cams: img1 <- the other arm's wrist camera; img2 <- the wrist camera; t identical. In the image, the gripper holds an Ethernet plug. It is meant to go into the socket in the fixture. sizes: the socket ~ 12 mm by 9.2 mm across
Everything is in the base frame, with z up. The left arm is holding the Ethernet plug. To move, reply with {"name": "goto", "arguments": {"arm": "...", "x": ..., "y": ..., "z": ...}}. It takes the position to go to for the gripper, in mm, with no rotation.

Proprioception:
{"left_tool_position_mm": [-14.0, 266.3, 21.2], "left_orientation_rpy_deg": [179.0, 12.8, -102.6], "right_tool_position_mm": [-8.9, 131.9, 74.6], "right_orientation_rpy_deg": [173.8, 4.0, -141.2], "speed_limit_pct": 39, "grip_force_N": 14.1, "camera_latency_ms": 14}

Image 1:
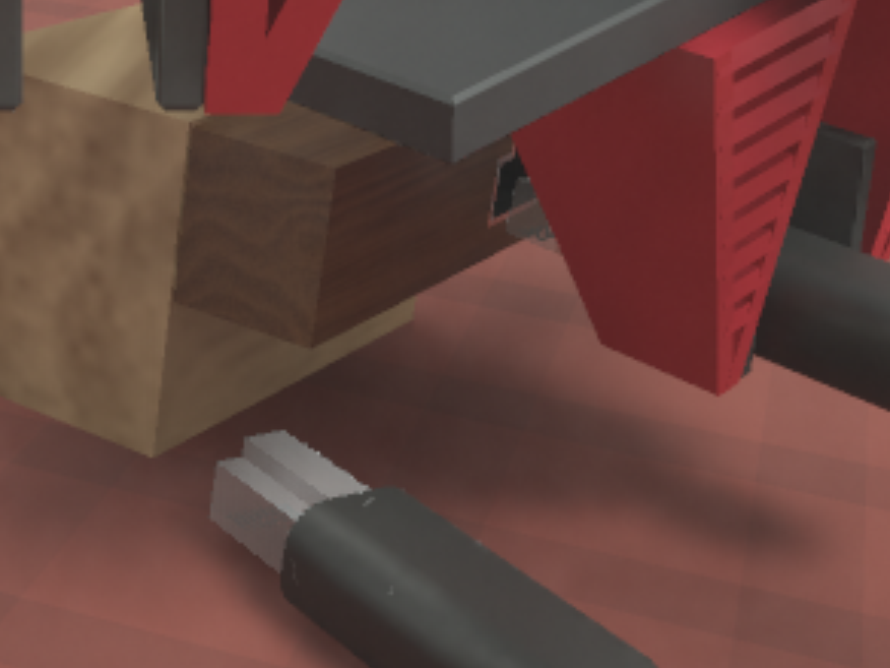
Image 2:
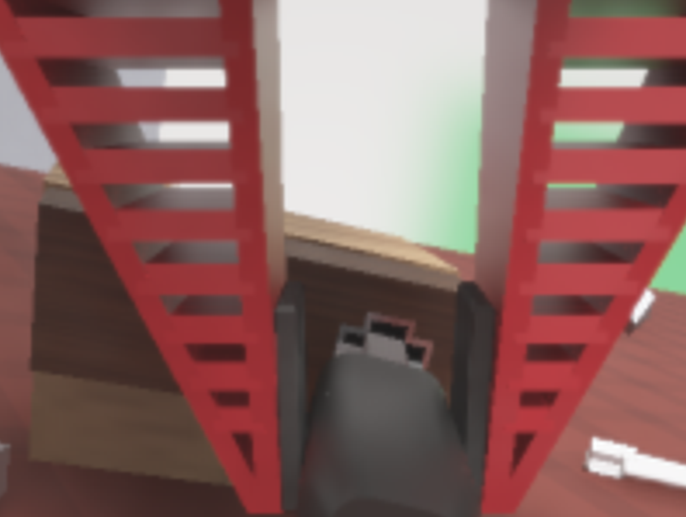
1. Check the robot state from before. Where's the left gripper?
[-14.0, 266.3, 21.2]
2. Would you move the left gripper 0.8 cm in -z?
{"name": "goto", "arguments": {"arm": "left", "x": -14.0, "y": 266.3, "z": 13.2}}
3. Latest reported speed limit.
39%
